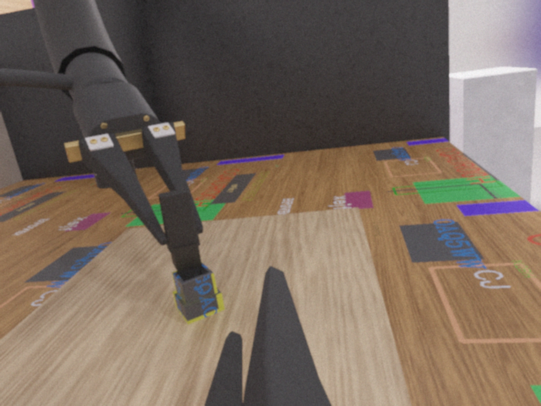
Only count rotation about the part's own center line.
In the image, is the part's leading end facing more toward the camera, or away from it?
away
